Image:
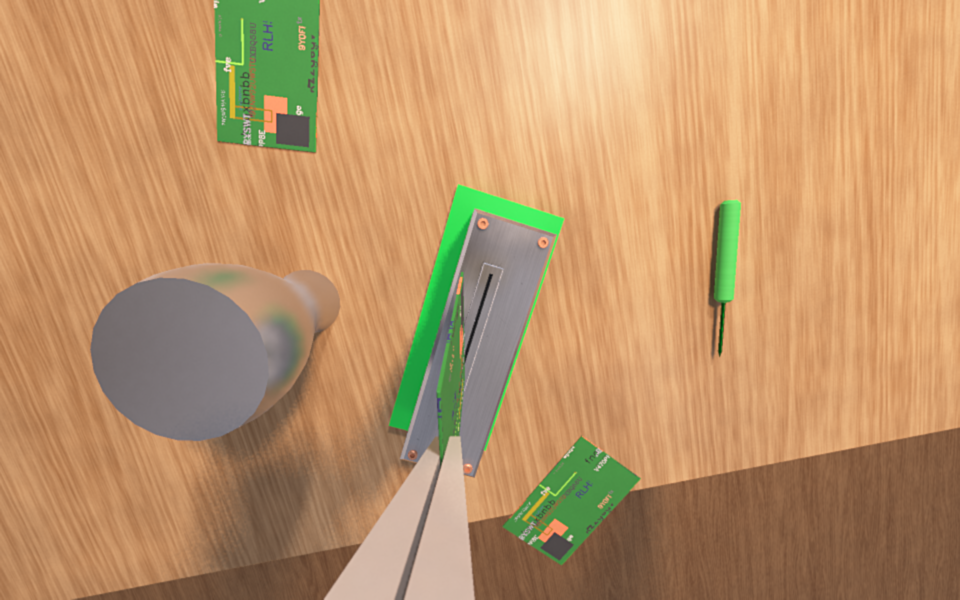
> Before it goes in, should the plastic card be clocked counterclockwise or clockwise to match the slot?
clockwise
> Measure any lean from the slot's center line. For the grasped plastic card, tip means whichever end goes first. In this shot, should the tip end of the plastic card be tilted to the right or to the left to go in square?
It should be tilted to the left.
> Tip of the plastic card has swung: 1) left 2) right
2
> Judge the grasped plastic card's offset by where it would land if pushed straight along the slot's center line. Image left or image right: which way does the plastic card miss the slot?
Image left
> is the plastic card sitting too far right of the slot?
no
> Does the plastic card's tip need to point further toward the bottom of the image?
Yes
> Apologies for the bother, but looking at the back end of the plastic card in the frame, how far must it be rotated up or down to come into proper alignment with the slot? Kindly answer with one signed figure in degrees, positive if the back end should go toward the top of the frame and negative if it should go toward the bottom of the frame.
+11°
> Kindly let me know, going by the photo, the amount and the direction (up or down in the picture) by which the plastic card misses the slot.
Up, 2.2 mm
